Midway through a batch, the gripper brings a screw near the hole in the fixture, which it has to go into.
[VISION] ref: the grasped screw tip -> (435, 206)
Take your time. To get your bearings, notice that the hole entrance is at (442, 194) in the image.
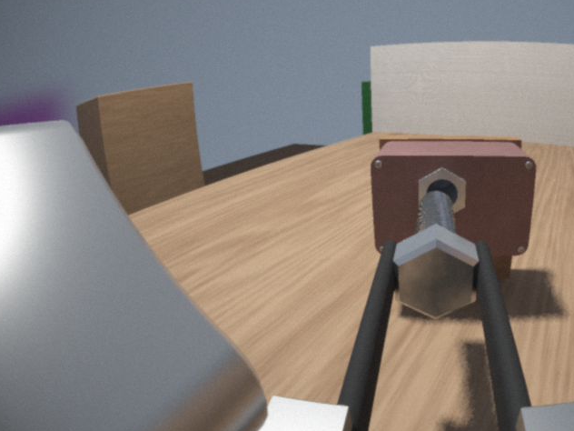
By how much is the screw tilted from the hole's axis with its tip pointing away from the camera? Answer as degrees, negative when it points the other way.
0
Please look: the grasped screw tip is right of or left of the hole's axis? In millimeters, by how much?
left, 4 mm
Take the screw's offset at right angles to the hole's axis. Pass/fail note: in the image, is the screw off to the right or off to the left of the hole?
Off to the left
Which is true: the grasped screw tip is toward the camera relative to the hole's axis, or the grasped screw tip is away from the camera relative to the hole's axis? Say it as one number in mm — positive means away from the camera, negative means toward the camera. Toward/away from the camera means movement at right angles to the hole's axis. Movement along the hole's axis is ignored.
0
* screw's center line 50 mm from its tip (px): (435, 245)
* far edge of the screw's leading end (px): (436, 220)
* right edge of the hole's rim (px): (457, 194)
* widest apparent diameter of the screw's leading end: 31 px
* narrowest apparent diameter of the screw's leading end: 29 px
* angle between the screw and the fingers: 0°
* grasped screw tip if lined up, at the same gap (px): (442, 205)
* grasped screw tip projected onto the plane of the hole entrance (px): (435, 195)
